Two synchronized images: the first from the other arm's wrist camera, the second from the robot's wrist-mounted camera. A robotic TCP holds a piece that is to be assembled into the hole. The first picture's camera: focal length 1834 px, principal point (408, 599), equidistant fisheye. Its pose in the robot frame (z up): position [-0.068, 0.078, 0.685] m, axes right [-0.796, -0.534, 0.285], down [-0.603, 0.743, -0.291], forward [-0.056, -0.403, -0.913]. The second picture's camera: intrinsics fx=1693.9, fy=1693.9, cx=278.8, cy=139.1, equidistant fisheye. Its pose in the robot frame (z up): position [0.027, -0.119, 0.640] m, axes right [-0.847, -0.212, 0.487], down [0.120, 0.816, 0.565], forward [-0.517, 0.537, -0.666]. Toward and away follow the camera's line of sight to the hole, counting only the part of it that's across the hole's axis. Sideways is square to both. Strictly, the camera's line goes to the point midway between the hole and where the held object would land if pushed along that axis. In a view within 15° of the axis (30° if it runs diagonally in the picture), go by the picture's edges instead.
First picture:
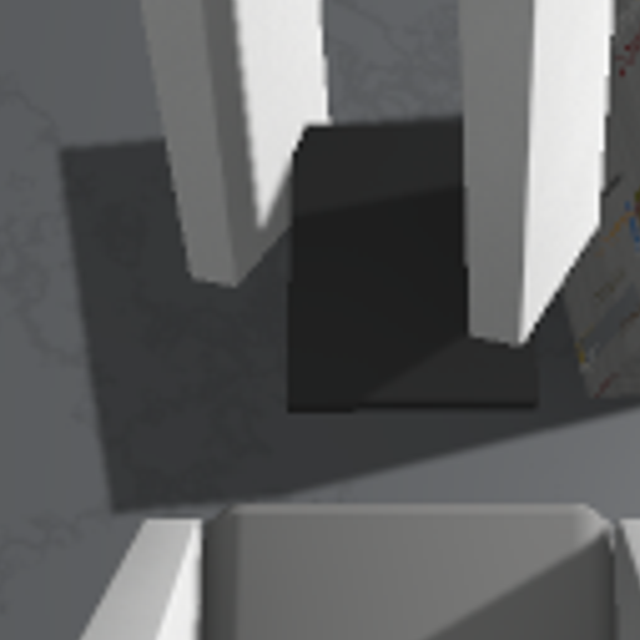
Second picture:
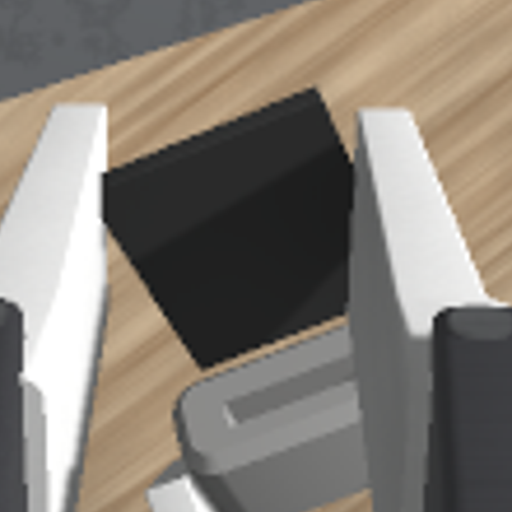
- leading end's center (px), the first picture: (412, 407)
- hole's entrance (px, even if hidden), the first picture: (412, 519)
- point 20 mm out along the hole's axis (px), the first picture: (412, 328)
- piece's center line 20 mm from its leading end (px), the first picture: (410, 226)
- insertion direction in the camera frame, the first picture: [0.00, 0.95, -0.32]
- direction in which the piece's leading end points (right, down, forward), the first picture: [0.01, 0.95, -0.32]
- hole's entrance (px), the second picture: (329, 375)
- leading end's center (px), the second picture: (302, 324)
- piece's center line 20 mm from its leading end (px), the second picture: (241, 215)
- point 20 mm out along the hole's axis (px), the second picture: (276, 275)
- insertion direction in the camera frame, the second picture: [0.30, 0.63, 0.72]
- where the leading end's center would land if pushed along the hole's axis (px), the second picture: (331, 378)
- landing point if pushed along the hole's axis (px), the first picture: (412, 517)
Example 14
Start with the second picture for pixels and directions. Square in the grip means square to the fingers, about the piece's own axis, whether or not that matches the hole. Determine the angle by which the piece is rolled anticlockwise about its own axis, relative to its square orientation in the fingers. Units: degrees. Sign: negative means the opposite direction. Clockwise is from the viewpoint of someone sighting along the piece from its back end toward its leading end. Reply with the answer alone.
+13
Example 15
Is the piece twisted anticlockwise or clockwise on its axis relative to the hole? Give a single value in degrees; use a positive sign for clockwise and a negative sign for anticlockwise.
0
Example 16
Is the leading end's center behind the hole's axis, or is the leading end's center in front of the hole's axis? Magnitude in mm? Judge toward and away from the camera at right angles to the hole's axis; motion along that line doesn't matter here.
0.5 mm in front
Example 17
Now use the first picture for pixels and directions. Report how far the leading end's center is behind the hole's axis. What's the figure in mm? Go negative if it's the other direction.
-0.5
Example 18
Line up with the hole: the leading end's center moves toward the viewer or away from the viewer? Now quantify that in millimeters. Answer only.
0.5 mm away
